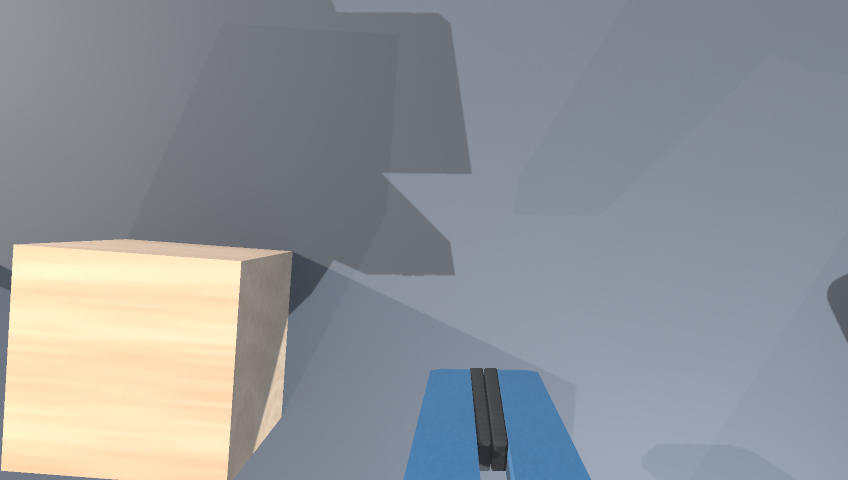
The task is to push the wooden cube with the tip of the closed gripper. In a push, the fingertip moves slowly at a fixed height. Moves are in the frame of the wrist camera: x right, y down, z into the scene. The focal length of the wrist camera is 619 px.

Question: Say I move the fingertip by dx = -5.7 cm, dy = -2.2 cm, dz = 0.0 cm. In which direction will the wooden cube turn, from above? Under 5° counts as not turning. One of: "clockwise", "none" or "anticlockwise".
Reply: anticlockwise
